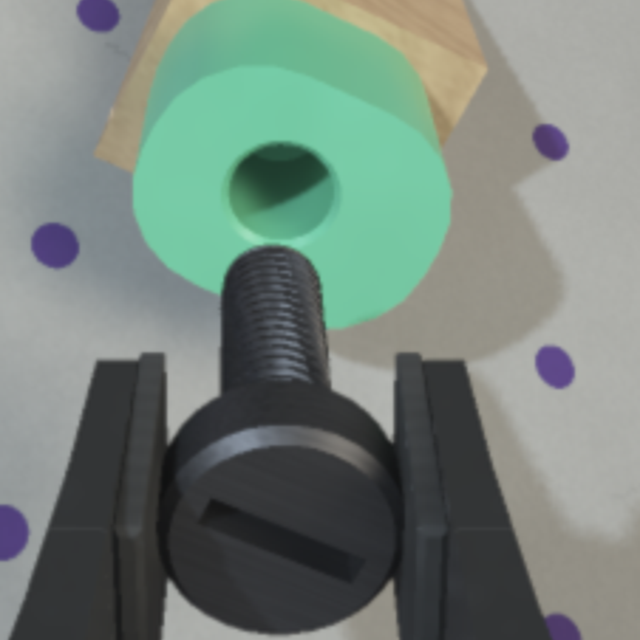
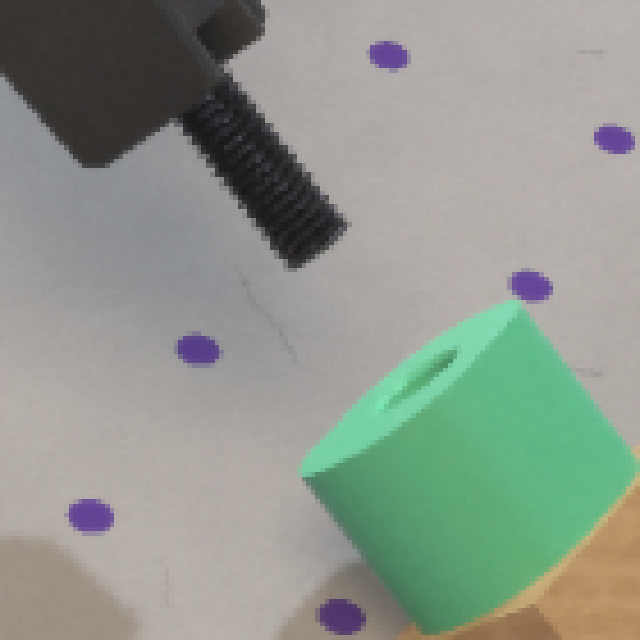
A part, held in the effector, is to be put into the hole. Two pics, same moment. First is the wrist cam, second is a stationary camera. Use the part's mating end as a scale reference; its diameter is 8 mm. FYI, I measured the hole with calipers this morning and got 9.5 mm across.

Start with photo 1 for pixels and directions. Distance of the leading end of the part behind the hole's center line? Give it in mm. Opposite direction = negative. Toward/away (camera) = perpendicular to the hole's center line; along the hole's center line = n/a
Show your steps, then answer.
Photo 1: tip at (271, 286), hole at (281, 195)
Photo 2: tip at (319, 248), hole at (415, 381)
Let g be the gap along the axis, d the offset away from photo 1's camera, and s the offset to the right in photo 1
s ≈ -1.0 mm
In photo 1 it looks 7.0 mm out along the axis: 0.44 g + 0.9 d + 0.01 s = 7.0
In photo 2 it looks 16.2 mm out along the axis: 0.98 g + 0.06 d - 0.17 s = 16.2
Solving: g = 16.4 mm, d = -0.2 mm
Final answer: -0.2

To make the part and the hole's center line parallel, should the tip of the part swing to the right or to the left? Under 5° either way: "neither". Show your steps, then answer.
Tip at (271, 286)
30 mm back along its center line: (281, 532)
If it were straight, that would be at (272, 531)
The difference has a component of 9.0 px to the right
At about 16.55 px/mm, that's 9.0 / 16.55 = 0.5 mm
Its rear end leans asin(0.5 / 30) = 1° that way, so its tip points to the left
Final answer: neither

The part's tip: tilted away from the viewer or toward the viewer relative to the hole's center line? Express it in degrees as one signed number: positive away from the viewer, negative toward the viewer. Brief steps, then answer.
Tip at (271, 286)
30 mm back along its center line: (281, 532)
If it were straight, that would be at (272, 531)
The difference has a component of 0.7 px away from the viewer
At about 13.84 px/mm, that's 0.7 / 13.84 = 0.1 mm
Its rear end leans asin(0.1 / 30) = 0° that way
Final answer: 0
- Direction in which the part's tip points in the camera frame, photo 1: [-0.03, -0.31, 0.95]
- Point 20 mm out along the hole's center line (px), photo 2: (293, 221)
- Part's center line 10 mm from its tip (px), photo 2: (257, 168)
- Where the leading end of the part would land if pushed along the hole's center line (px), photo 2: (417, 377)
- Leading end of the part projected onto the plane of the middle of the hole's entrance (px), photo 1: (270, 195)

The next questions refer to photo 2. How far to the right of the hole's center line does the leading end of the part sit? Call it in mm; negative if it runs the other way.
0.4
